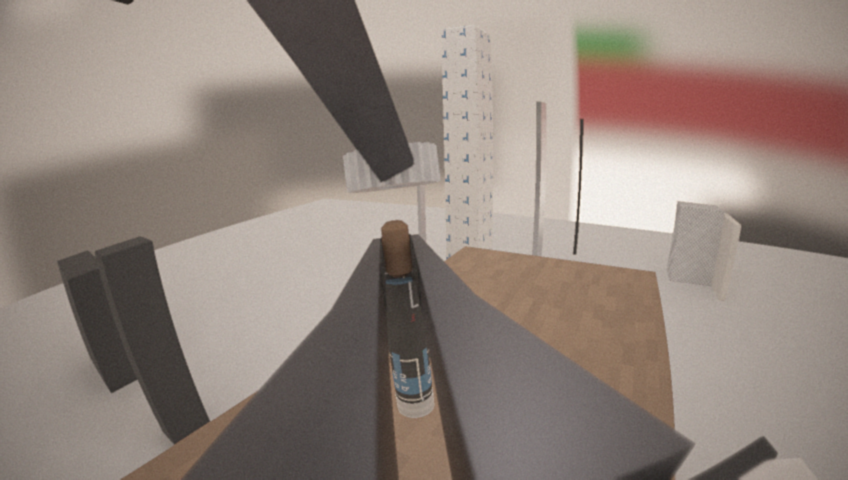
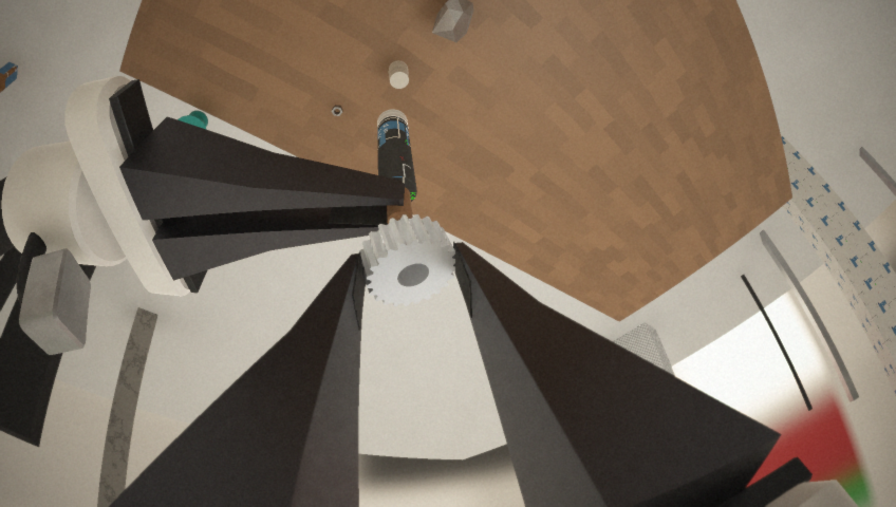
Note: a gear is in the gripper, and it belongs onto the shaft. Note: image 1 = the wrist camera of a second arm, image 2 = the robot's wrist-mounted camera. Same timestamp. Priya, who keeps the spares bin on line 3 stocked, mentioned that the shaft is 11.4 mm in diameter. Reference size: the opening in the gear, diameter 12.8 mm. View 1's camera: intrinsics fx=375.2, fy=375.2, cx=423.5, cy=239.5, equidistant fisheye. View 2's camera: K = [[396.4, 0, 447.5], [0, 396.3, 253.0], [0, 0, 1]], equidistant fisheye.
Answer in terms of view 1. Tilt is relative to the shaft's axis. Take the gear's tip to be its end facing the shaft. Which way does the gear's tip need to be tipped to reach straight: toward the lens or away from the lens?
Away from the lens, by 12°.
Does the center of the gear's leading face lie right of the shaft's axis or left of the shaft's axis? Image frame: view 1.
Right
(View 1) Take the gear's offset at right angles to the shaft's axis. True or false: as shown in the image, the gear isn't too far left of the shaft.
True
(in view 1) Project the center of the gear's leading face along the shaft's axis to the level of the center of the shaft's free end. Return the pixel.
(397, 221)
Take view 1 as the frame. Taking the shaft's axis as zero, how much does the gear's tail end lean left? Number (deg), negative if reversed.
1
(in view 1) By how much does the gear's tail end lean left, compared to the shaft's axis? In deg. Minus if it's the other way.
1
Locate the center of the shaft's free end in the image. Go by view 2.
(400, 224)
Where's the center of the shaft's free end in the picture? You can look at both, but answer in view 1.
(393, 222)
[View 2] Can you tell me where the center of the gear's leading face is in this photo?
(403, 250)
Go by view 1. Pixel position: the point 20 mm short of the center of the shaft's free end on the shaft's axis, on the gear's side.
(388, 173)
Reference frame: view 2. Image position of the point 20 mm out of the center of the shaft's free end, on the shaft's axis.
(403, 258)
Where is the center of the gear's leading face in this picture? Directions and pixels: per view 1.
(393, 186)
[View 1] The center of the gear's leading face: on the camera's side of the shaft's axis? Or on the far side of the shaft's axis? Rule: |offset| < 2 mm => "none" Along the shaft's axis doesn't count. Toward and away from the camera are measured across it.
none
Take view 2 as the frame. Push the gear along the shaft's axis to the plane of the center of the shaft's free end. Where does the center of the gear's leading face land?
(401, 227)
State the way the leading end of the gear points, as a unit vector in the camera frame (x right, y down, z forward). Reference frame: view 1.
[0.12, 0.99, 0.10]
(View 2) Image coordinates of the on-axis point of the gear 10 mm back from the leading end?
(410, 267)
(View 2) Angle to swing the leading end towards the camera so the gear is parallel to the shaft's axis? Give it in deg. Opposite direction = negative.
0
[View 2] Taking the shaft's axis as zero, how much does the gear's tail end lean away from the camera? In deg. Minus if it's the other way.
0
